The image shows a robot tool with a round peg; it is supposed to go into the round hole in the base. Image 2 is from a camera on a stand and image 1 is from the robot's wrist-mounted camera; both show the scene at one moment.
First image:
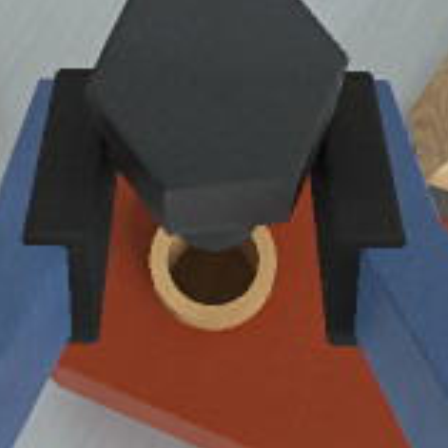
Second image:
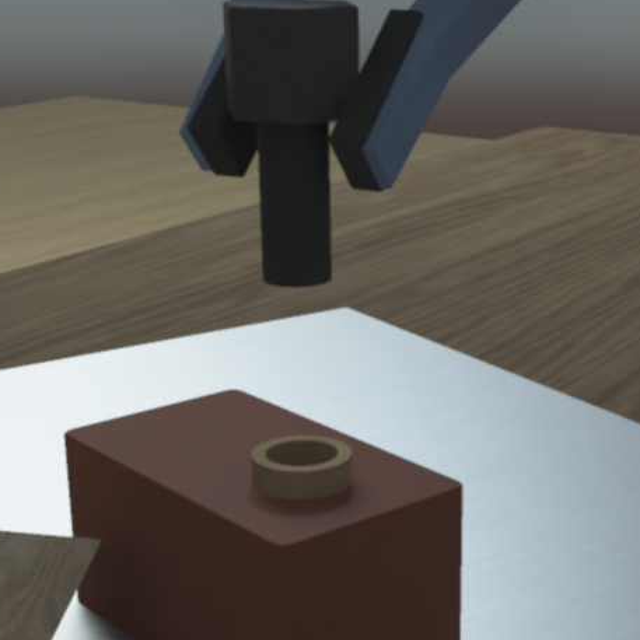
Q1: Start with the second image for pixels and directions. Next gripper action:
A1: It's lined up and straight, so push it straight in.
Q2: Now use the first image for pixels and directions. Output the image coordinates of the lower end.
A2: [214, 202]
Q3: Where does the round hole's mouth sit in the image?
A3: [213, 259]
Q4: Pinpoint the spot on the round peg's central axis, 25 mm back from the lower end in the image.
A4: [215, 147]
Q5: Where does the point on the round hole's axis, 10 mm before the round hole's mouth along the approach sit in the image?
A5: [213, 245]
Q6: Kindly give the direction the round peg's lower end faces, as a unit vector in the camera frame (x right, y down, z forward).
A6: [-0.01, 0.33, 0.94]
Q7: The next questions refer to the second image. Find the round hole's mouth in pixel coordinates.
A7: [301, 452]
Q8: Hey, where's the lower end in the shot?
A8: [297, 278]
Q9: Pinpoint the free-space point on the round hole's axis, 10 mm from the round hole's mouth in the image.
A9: [300, 405]
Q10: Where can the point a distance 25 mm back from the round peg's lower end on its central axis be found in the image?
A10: [293, 147]
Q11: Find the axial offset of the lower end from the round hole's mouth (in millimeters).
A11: 35.6
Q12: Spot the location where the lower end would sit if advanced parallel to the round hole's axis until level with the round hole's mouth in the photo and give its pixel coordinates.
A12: [301, 453]
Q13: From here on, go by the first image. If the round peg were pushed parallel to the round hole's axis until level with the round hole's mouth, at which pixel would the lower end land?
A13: [212, 259]
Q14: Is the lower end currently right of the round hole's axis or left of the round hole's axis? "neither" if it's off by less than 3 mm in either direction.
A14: neither
